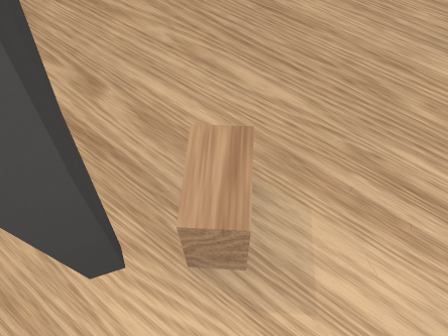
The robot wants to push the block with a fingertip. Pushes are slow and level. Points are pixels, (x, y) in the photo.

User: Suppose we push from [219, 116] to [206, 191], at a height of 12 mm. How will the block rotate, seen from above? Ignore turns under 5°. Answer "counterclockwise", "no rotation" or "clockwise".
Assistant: counterclockwise

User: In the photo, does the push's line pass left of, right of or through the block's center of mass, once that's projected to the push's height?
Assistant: Left of it

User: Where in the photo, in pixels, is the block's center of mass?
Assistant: [219, 199]

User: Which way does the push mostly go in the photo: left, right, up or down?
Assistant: down
